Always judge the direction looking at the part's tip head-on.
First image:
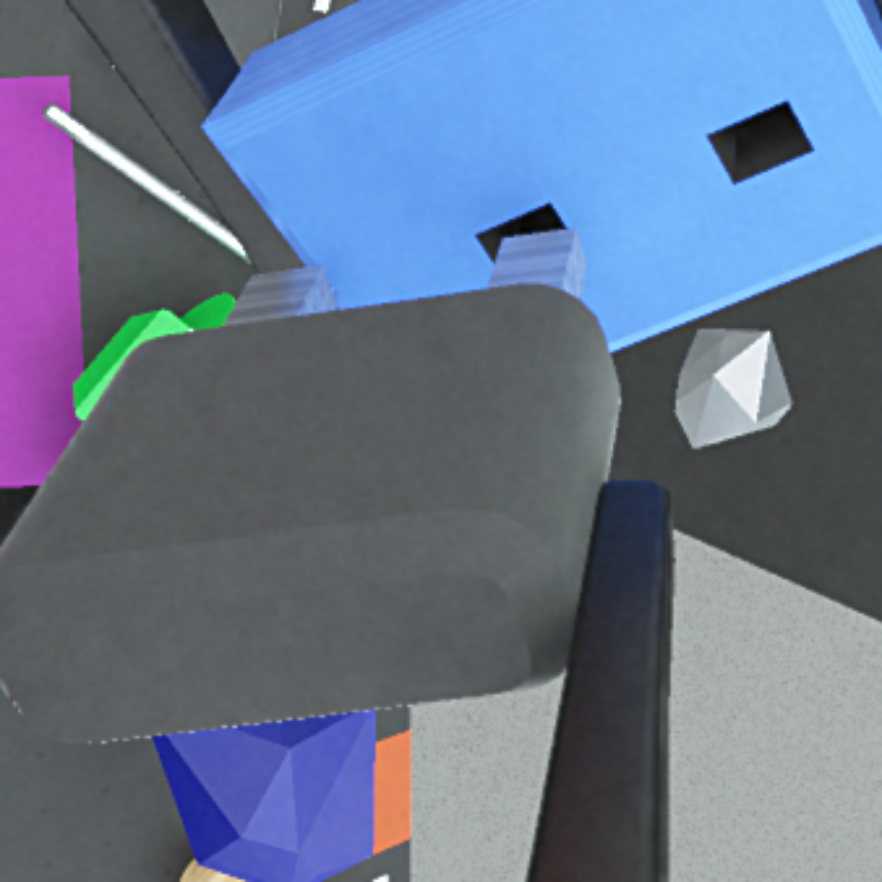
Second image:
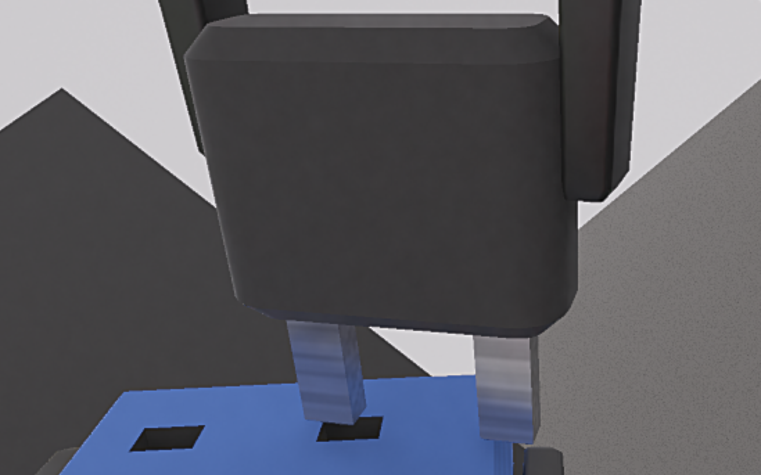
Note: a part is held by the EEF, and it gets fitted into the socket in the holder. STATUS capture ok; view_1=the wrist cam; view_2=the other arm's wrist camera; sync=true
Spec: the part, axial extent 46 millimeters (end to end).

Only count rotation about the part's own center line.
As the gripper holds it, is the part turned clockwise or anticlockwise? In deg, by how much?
clockwise, 9°
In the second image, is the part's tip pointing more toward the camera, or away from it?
away
